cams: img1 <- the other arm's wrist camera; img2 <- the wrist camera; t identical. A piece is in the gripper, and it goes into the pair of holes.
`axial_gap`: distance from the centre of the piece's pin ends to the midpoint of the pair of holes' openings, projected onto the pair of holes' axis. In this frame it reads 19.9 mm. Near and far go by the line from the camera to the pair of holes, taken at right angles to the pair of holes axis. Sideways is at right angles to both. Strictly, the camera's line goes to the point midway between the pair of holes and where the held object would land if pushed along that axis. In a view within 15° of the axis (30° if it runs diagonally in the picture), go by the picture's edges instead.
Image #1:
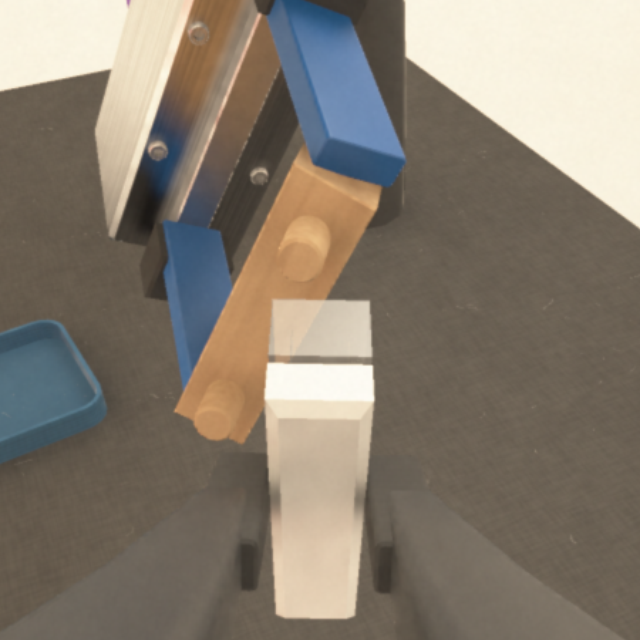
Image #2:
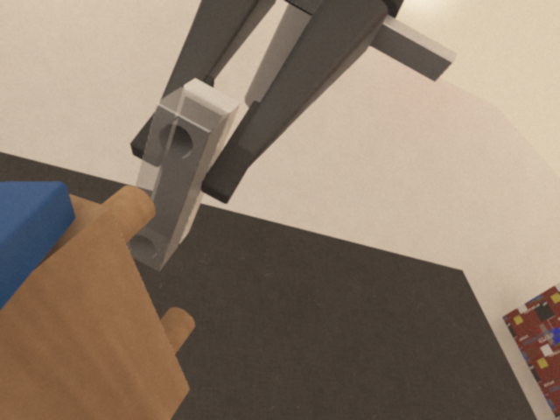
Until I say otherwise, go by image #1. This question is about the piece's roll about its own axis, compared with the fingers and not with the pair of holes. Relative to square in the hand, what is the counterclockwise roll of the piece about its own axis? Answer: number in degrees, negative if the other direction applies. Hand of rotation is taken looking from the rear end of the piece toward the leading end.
-1

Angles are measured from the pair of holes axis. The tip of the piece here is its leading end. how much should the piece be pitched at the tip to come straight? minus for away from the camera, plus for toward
-11°

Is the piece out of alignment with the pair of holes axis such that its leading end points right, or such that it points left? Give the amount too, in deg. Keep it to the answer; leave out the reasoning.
8° left

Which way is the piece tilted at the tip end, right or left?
Left

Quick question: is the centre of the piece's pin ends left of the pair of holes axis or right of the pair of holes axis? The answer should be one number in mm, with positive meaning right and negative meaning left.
-13

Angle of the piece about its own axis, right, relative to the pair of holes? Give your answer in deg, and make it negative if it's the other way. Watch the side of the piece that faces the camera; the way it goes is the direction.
25

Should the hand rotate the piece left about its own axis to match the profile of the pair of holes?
yes
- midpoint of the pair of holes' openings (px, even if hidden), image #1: (318, 426)
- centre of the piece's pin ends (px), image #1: (252, 350)
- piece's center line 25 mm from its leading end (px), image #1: (275, 295)
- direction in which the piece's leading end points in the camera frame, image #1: [-0.14, 0.61, -0.78]
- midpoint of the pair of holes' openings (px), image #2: (157, 200)
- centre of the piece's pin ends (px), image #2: (164, 266)
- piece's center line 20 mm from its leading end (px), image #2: (104, 334)
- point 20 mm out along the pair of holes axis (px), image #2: (116, 242)
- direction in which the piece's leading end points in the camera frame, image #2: [0.44, -0.60, 0.67]
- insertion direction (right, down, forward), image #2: [0.25, -0.53, 0.81]
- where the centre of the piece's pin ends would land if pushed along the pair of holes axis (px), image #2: (199, 220)
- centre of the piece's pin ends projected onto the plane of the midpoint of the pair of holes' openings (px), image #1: (245, 423)
